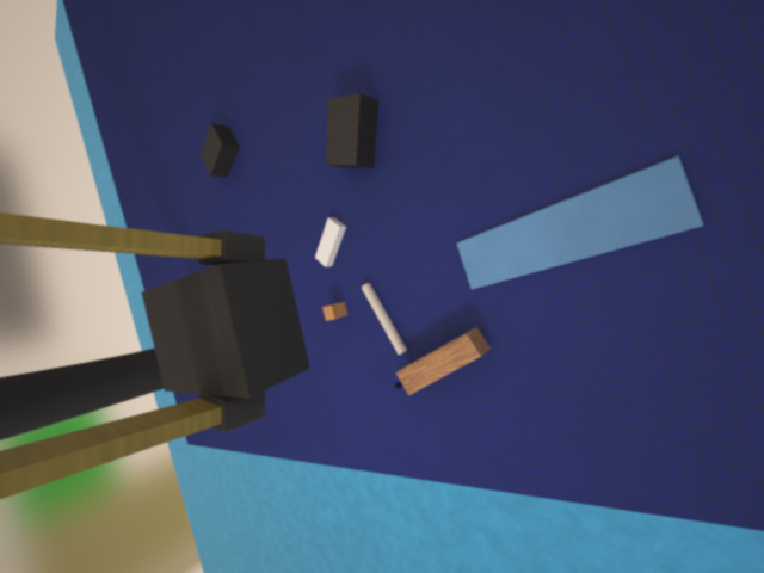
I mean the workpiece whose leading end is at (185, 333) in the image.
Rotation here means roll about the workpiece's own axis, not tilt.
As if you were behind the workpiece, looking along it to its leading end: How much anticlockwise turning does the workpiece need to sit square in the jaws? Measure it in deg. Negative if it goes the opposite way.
-9
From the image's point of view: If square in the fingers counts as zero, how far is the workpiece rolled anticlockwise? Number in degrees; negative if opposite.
9
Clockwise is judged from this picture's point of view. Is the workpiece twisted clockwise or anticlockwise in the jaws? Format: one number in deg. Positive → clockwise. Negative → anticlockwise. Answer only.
-9
